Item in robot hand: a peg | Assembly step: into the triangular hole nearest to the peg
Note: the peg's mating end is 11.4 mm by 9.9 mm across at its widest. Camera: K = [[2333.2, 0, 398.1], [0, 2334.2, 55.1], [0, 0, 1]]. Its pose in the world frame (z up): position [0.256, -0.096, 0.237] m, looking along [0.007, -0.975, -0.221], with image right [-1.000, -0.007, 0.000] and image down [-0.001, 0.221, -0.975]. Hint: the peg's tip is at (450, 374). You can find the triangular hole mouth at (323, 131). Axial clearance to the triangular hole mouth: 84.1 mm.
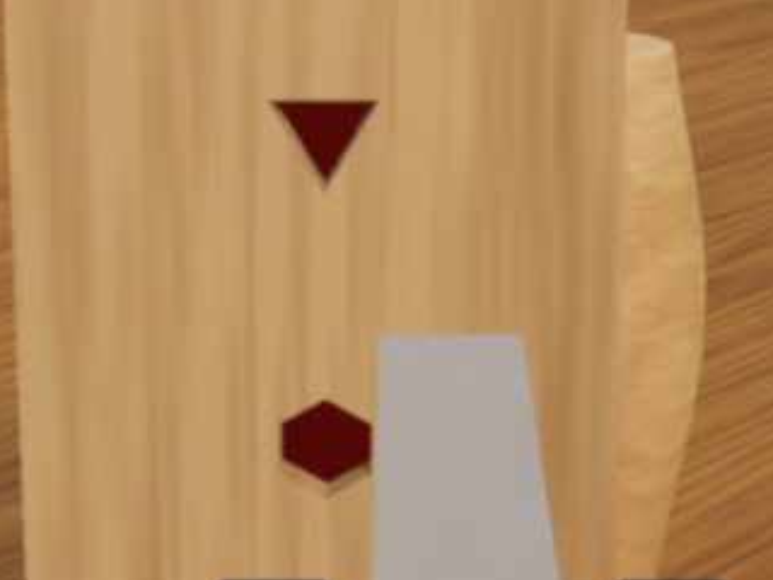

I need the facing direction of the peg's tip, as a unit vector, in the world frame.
[0.01, -1.00, 0.00]

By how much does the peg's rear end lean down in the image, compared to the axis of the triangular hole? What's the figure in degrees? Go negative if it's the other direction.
0.0

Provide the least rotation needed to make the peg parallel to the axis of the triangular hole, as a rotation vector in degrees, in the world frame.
[0, 0, 0]

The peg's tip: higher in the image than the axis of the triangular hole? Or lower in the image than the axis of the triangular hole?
Higher

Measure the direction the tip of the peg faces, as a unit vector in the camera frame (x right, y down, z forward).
[0.00, -0.22, 0.98]

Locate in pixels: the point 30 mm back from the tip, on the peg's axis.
(459, 530)

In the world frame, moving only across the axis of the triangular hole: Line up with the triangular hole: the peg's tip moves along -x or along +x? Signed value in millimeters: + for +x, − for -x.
+13.5
